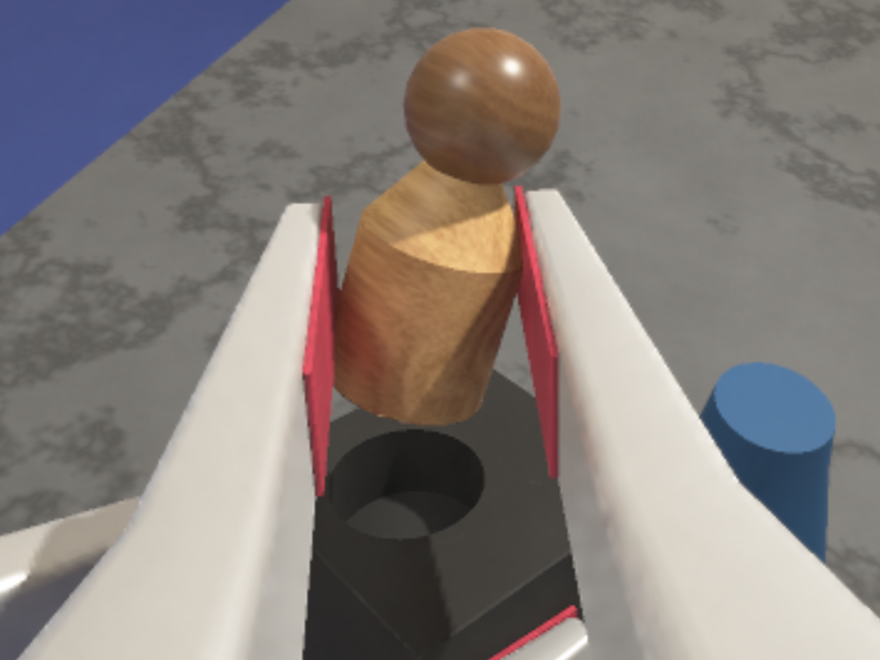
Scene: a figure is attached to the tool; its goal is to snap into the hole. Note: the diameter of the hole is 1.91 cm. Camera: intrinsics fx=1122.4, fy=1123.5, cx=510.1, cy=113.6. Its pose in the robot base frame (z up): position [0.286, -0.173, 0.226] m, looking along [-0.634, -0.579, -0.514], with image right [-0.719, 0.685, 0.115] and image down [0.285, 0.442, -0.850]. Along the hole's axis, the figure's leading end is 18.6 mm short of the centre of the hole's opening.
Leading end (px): [401, 382]
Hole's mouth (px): [406, 480]
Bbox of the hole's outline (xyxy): [328, 429, 484, 538]
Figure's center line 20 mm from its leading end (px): [449, 217]
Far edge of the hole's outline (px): [403, 430]
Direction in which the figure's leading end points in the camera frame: [-0.28, 0.94, 0.21]
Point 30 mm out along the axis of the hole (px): [393, 268]
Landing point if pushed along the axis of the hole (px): [409, 513]
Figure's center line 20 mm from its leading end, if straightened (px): [391, 224]
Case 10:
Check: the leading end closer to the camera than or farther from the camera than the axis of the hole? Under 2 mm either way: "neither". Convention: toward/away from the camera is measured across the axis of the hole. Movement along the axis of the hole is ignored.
Closer
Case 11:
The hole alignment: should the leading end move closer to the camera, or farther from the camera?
Farther
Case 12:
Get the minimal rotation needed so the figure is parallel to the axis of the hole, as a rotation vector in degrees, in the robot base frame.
[4, 19, 4]
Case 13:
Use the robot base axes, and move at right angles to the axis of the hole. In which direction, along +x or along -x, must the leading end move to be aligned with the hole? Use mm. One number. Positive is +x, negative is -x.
-3
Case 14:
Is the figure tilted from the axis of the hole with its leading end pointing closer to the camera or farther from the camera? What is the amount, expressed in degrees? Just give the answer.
8.7 deg closer
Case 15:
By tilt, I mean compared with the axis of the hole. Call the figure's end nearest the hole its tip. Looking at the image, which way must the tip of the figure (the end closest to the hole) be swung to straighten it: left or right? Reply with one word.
right
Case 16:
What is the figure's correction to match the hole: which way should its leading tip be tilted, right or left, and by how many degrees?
Right, 18.3 degrees
